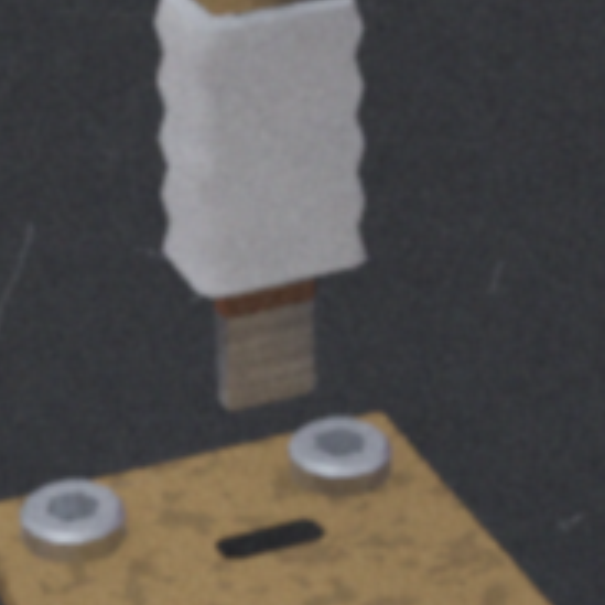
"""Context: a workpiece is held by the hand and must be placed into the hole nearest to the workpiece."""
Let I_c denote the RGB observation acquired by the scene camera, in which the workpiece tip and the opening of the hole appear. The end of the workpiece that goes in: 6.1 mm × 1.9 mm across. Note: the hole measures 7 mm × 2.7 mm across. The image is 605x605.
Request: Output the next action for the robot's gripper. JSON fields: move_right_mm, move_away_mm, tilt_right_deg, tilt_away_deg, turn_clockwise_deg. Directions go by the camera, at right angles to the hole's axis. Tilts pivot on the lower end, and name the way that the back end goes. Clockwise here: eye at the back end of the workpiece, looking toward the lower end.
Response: {"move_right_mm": 0.0, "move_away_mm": 0.0, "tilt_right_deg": 0, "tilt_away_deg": 0, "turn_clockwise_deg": 0}

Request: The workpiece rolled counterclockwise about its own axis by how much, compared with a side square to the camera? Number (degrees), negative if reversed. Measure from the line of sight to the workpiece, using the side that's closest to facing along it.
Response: 22.6

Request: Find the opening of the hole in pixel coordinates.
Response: (270, 539)

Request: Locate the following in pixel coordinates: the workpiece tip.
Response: (267, 393)

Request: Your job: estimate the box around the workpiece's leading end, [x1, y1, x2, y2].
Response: [214, 375, 320, 412]

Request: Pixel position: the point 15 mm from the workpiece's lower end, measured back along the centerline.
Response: (261, 170)

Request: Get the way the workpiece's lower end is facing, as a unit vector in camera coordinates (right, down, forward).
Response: [0.04, 0.94, 0.33]

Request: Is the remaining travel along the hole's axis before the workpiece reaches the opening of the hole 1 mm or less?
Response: no

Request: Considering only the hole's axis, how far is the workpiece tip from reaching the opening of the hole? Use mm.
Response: 10.2 mm

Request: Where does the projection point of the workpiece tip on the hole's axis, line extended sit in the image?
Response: (267, 393)
